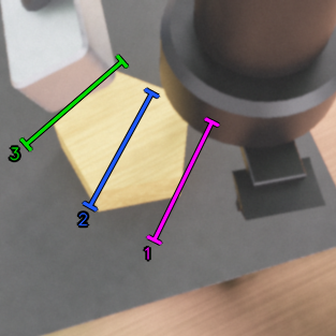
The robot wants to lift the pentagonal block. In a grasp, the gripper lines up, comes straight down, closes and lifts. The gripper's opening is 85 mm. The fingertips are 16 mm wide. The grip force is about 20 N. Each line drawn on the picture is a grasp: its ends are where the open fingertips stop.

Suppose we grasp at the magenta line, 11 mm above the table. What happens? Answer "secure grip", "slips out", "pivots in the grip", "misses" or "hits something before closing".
slips out
